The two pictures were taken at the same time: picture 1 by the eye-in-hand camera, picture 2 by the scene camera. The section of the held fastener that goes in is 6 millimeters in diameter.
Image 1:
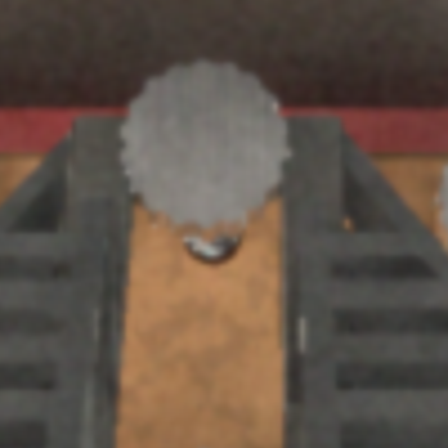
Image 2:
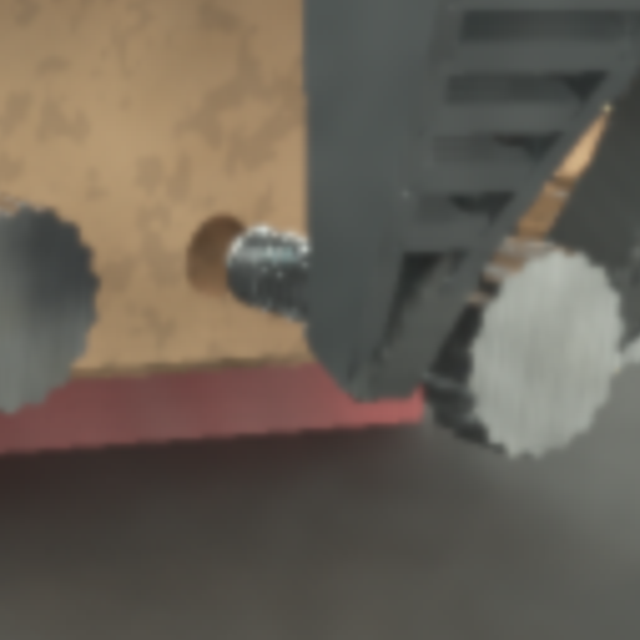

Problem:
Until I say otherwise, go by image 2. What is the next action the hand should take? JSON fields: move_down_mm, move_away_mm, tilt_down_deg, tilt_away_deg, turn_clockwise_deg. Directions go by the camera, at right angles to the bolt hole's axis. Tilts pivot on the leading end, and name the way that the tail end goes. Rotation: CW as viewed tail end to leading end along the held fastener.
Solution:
{"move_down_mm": 0.1, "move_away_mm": 0.0, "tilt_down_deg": 0, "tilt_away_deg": 0, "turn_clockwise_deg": 0}
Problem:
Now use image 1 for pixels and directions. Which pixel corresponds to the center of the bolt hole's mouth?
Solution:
[213, 234]
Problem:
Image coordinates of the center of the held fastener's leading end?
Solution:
[212, 226]
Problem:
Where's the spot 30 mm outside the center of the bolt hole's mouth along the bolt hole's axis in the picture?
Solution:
[205, 153]
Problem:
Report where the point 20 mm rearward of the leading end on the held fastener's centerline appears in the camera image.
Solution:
[207, 173]
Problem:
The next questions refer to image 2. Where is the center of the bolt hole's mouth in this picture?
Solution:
[218, 255]
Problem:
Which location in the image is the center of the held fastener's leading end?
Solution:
[254, 265]
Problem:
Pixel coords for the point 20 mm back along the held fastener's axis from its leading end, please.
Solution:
[445, 323]
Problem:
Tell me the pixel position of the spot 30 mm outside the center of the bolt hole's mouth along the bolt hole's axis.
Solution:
[505, 343]
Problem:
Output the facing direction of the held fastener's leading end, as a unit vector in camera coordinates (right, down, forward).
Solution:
[-0.61, -0.25, 0.75]
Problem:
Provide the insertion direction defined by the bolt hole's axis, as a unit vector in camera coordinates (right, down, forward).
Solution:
[-0.61, -0.25, 0.75]
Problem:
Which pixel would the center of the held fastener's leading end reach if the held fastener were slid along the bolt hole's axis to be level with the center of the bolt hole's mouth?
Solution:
[218, 254]
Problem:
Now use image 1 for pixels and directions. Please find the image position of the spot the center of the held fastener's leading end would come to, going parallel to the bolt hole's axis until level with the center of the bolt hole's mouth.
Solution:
[213, 235]
